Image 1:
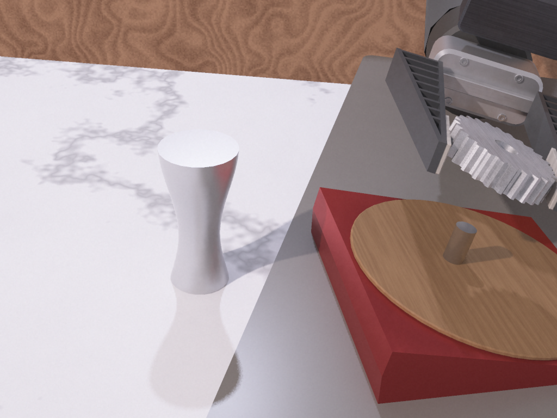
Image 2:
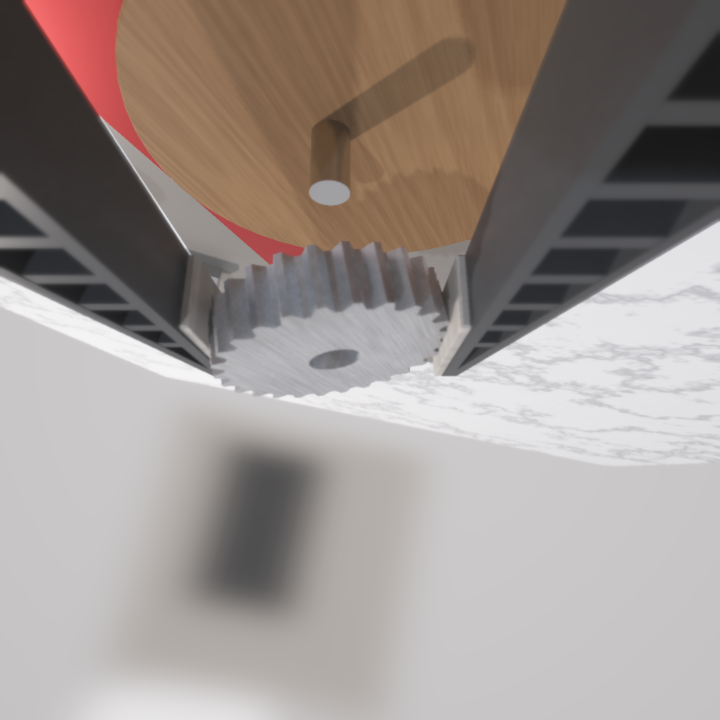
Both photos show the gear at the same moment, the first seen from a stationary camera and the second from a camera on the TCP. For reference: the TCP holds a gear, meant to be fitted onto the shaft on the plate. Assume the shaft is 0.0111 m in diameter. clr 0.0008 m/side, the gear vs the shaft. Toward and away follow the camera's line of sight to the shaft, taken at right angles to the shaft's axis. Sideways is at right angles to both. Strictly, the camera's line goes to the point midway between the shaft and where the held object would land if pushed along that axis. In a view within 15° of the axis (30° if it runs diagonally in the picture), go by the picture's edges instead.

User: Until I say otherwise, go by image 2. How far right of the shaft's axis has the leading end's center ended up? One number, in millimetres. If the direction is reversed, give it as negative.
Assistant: -0.2

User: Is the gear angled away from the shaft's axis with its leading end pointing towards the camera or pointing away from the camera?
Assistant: away

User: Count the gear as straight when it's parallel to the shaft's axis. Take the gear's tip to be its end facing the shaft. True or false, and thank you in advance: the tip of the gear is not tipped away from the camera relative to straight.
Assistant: False

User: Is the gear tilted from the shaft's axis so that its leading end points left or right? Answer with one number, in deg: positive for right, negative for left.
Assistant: -10

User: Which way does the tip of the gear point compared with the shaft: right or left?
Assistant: Left
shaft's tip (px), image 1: (466, 227)
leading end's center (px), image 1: (490, 170)
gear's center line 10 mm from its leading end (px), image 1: (502, 153)
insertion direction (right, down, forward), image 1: [-0.26, 0.84, 0.48]
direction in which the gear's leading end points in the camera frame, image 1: [-0.43, 0.80, 0.42]
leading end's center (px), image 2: (326, 308)
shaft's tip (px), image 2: (329, 193)
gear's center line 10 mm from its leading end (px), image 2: (332, 345)
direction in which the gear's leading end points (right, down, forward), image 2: [-0.18, -0.91, 0.36]
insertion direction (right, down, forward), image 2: [0.00, -0.95, 0.31]
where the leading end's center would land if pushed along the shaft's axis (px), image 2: (328, 193)
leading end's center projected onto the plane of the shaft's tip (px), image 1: (466, 227)

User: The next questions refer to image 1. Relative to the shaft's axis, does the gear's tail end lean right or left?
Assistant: right

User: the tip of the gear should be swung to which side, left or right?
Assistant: right
